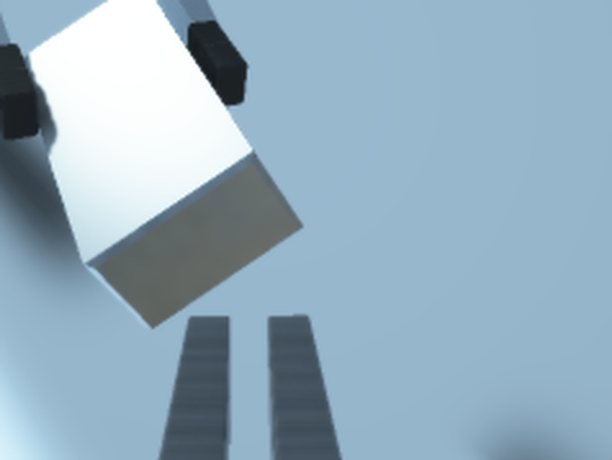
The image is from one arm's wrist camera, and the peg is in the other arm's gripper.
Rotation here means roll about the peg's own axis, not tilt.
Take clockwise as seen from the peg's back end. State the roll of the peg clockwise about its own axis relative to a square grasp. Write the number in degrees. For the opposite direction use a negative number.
32
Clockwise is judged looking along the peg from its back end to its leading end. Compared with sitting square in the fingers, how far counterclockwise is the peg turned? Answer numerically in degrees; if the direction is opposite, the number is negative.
-32
